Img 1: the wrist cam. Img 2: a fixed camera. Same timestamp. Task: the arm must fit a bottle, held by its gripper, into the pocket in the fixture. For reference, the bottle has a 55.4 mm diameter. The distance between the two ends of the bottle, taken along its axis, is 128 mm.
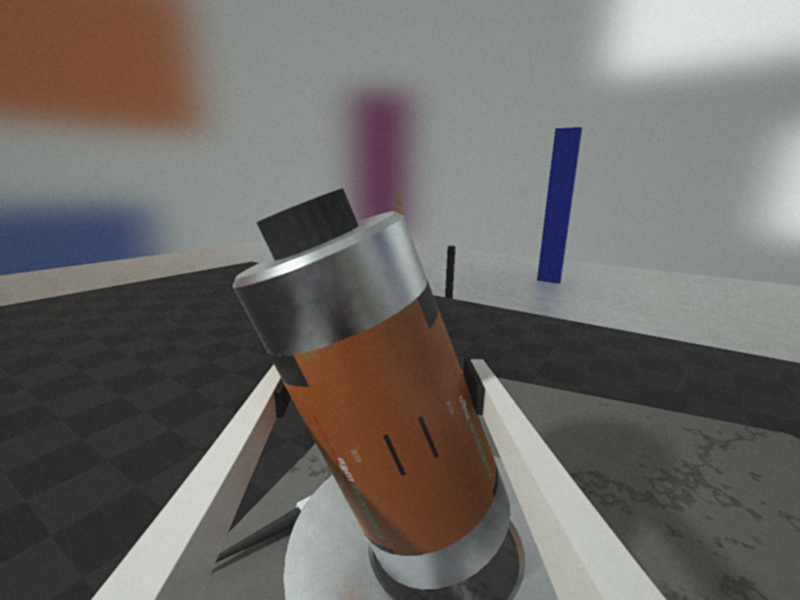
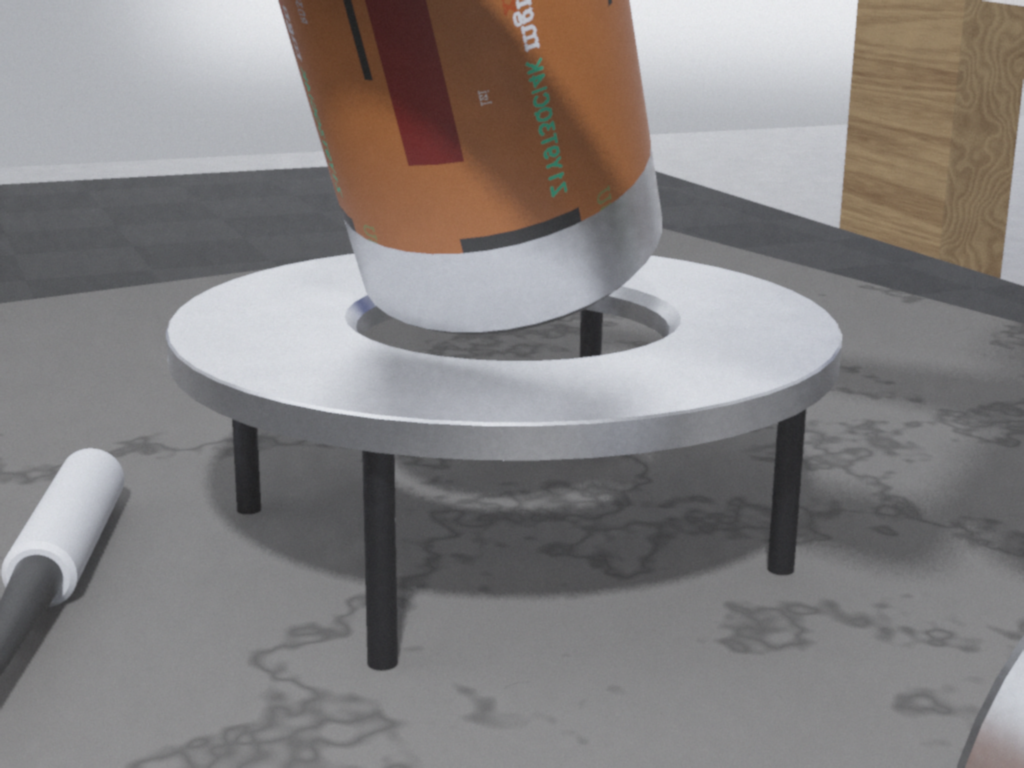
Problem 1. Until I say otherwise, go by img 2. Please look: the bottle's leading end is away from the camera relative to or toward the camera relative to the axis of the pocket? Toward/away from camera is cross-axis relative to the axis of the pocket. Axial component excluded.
toward
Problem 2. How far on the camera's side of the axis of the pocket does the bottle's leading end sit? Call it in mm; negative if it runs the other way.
2.4
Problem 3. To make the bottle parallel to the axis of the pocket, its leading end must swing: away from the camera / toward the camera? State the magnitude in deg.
19 deg toward
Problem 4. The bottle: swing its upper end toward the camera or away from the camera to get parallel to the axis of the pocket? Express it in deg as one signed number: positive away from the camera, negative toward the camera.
19
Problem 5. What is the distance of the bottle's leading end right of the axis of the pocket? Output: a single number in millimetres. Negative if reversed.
-0.2
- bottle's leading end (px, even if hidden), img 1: (441, 519)
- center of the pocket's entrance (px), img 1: (444, 540)
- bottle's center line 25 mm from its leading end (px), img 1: (419, 470)
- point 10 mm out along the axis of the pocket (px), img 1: (446, 520)
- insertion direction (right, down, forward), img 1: [-0.02, 0.96, 0.29]
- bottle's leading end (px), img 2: (512, 252)
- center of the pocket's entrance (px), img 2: (512, 313)
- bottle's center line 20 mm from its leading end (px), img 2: (490, 155)
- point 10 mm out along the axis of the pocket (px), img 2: (513, 260)
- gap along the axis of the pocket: 12.1 mm
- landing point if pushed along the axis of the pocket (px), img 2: (511, 316)
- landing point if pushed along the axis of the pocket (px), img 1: (439, 542)
